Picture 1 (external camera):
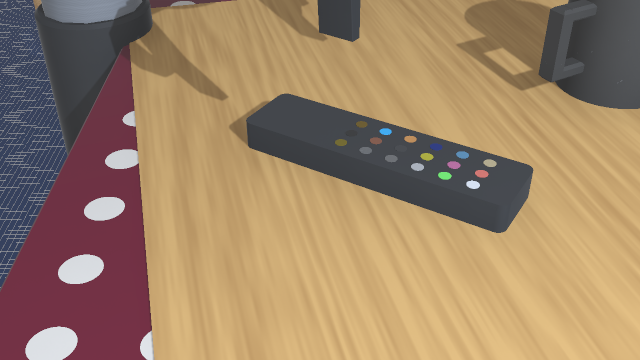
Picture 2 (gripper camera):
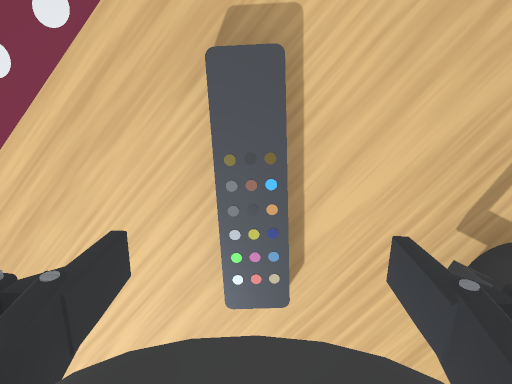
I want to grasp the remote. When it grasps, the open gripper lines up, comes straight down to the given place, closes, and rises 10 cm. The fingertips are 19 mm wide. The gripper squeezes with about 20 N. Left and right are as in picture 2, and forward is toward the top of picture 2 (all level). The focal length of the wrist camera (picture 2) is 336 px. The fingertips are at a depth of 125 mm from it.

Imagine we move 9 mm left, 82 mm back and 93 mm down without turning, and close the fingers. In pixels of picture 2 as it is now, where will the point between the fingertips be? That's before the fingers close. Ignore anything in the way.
(246, 300)

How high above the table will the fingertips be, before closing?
7 mm

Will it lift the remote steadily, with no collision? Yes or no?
Yes

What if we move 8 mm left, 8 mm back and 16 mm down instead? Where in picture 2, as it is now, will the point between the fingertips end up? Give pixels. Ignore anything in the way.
(240, 257)

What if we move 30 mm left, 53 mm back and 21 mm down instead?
(195, 334)

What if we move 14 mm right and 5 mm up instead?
(298, 263)

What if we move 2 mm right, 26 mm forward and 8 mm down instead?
(264, 184)

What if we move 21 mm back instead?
(258, 304)

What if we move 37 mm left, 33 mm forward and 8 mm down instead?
(157, 164)

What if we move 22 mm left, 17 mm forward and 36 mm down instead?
(212, 187)

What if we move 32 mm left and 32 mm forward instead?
(167, 173)
